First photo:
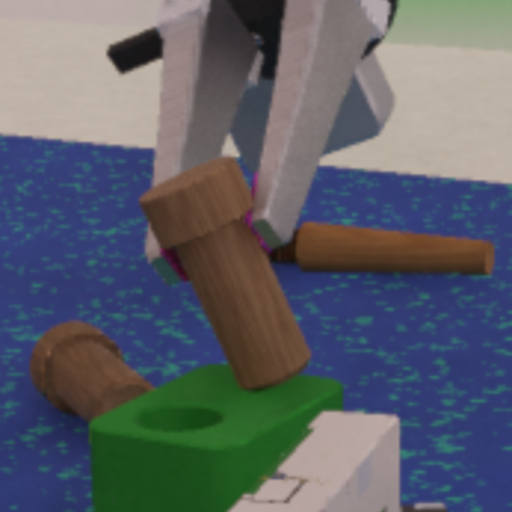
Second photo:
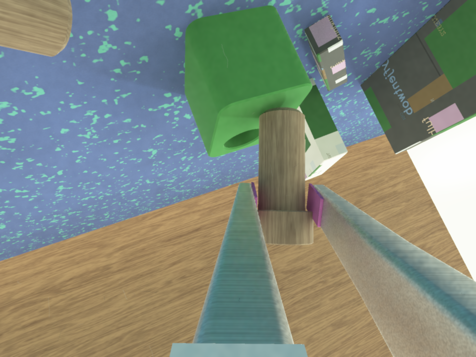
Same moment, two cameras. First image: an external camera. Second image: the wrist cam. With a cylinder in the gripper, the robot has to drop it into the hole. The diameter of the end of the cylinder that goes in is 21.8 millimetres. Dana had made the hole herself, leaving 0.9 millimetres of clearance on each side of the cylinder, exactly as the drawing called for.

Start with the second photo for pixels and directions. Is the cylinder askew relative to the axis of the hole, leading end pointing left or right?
right
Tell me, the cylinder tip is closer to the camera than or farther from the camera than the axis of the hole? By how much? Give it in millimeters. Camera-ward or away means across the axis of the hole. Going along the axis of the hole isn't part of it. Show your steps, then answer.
The second photo: leading end at (281, 113), hole at (243, 139)
The first photo: leading end at (278, 376), hole at (179, 416)
Let g be the gap along the axis, d the offset away from the second photo's camera, and s the offset to the right in the second photo
s ≈ 23.5 mm
In the second photo it looks -4.5 mm out along the axis: 0.95 g + 0.3 d - 0.02 s = -4.5
In the first photo it looks 9.7 mm out along the axis: 0.95 g - 0.3 d - 0.05 s = 9.7
Solving: g = 3.6 mm, d = -24.8 mm
So: closer, 24.8 mm
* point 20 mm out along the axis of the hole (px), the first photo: (176, 344)
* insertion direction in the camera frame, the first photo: [0.02, 0.97, 0.22]
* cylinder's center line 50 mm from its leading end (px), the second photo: (281, 218)
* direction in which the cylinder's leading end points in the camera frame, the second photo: [0.02, -0.99, 0.11]
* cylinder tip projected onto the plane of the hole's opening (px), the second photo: (278, 107)
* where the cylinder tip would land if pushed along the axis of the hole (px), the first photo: (278, 389)
